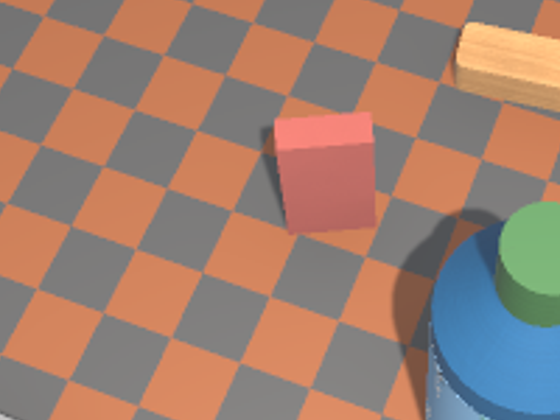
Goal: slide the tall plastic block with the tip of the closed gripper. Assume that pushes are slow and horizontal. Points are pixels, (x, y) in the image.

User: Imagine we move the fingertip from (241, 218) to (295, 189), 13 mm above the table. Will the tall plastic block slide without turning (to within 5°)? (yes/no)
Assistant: no
